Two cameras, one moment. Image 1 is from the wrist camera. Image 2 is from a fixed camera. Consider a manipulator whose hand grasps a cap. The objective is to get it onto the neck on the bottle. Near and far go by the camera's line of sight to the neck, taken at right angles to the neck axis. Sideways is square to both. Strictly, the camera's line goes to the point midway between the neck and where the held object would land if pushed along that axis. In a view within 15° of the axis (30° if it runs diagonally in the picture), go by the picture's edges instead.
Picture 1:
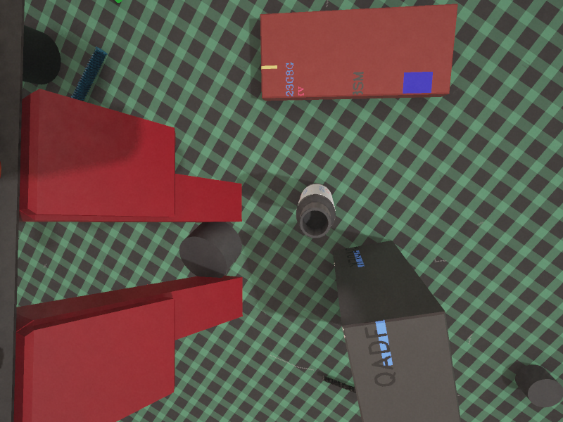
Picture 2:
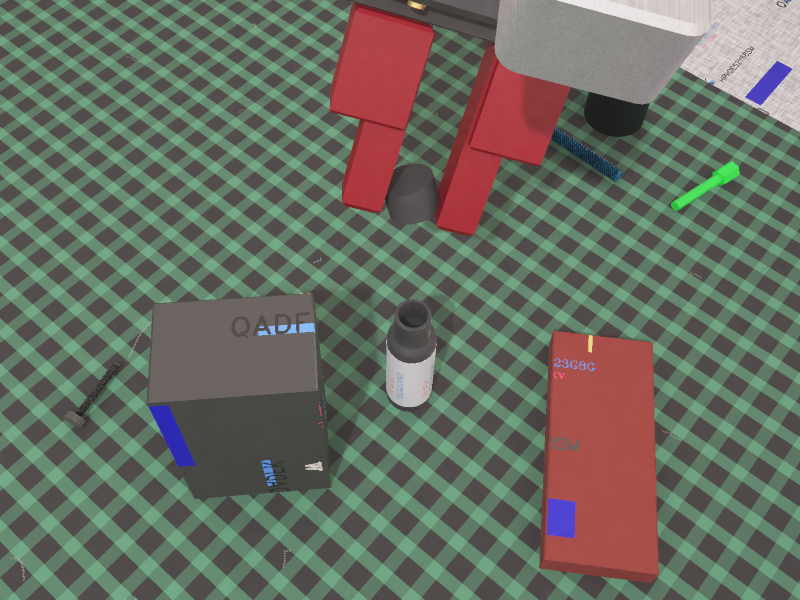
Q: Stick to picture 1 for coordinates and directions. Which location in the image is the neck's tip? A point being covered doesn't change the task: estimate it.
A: (315, 223)

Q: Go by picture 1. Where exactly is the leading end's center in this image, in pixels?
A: (219, 239)

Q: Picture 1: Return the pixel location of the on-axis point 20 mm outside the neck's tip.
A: (314, 238)

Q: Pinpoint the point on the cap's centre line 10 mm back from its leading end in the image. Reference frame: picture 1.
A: (205, 256)

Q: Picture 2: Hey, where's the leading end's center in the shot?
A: (415, 208)

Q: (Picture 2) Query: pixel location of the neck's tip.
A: (413, 314)

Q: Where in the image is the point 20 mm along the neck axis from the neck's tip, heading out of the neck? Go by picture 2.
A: (415, 279)

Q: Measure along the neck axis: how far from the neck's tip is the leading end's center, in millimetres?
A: 12 mm

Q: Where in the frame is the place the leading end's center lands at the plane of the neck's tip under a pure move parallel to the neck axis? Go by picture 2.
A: (413, 230)

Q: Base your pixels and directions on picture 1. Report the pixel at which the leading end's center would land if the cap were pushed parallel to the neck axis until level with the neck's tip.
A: (229, 230)

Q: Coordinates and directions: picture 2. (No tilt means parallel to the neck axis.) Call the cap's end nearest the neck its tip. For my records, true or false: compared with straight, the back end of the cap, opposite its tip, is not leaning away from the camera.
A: False

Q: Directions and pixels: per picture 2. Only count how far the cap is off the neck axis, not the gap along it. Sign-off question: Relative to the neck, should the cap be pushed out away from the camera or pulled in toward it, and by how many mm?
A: In toward the camera, 33 mm

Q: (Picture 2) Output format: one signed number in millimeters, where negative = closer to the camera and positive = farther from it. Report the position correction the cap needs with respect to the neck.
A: -33

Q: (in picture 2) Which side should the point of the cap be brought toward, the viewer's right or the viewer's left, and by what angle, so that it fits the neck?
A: The viewer's left, 15.9°

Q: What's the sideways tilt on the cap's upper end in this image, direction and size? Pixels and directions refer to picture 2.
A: Left, 15.9°

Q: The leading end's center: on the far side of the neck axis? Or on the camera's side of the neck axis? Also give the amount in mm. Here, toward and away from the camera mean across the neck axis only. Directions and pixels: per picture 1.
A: far side, 19 mm

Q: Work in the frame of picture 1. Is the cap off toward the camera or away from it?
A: away

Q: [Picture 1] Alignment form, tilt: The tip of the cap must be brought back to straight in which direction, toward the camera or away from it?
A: The tip must be brought back 21.3° away from the camera.
